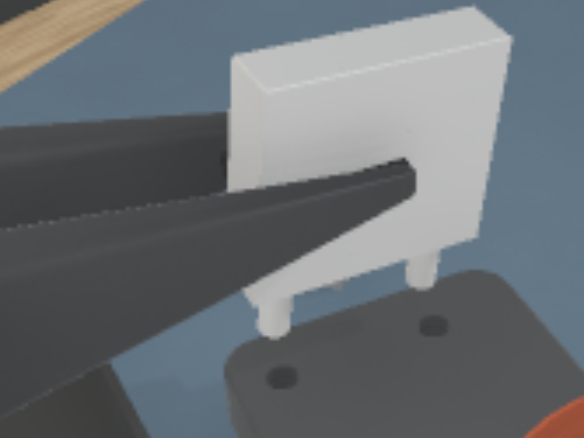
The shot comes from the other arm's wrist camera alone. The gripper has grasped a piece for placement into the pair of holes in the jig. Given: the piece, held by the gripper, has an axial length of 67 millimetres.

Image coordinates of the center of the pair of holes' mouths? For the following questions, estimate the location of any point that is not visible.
(360, 351)

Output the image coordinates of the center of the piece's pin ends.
(349, 304)

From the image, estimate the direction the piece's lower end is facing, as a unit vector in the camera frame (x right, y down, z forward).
[-0.12, 0.81, 0.57]

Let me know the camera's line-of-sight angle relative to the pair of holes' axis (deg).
47

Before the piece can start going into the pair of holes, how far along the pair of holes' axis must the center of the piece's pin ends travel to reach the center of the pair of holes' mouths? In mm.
12.6 mm

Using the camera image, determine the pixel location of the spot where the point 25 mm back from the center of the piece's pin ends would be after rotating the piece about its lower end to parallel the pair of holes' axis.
(344, 215)

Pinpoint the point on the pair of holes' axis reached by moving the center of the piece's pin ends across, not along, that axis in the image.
(358, 309)

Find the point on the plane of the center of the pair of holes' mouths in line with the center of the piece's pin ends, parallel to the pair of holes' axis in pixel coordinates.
(351, 345)

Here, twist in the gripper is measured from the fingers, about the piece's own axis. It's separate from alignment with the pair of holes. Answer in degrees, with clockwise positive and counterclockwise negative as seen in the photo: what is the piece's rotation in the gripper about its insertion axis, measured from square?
-6°

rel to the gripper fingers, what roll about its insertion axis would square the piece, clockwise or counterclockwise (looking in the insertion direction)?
clockwise

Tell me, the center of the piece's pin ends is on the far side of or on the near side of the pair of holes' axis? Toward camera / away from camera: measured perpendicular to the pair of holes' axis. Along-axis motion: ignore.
far side

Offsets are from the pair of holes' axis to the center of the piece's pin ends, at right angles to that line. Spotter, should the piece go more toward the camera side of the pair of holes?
Yes

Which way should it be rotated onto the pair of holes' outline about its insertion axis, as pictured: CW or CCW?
CW

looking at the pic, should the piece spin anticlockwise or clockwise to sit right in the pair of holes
clockwise

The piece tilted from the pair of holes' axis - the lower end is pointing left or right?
left

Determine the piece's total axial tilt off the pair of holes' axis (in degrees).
7
